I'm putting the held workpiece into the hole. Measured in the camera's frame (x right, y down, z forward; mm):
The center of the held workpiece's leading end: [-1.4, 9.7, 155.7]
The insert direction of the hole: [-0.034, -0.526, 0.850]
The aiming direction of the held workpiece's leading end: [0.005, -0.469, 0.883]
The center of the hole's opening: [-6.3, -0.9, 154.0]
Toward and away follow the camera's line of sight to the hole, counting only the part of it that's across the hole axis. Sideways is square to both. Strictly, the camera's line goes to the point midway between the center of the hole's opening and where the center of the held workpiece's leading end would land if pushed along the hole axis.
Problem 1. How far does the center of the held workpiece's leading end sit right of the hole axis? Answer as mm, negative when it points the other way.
5
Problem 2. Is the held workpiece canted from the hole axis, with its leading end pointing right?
Yes
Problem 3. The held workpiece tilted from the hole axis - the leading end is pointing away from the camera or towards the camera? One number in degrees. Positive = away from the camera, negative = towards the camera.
4
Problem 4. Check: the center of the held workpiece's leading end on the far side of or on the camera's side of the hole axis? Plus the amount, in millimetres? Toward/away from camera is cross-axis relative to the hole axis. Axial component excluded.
Far side, 10 mm
